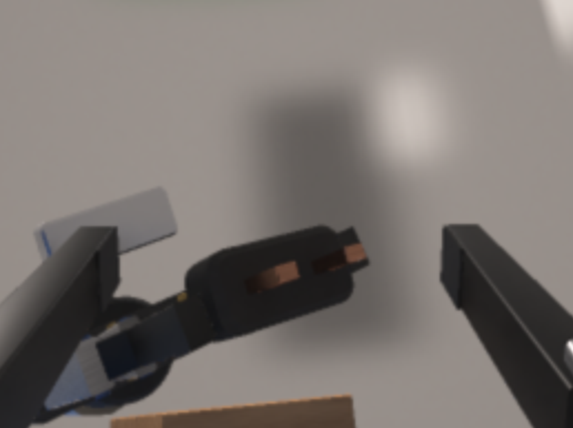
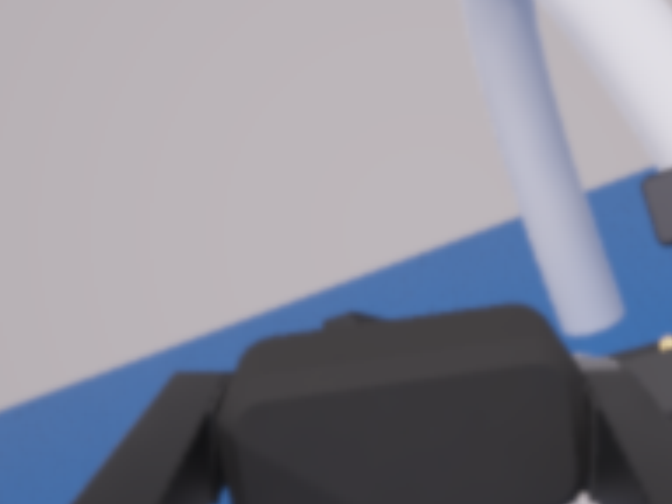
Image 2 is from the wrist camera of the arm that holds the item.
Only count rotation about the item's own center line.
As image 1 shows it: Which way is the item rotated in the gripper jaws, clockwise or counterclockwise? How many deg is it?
7.2° clockwise
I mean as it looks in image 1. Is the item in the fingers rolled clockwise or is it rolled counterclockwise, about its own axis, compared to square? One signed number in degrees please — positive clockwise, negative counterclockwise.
7.2
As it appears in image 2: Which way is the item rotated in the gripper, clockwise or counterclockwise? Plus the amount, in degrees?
7.2° counterclockwise
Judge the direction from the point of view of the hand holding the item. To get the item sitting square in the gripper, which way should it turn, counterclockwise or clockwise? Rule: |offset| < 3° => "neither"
clockwise
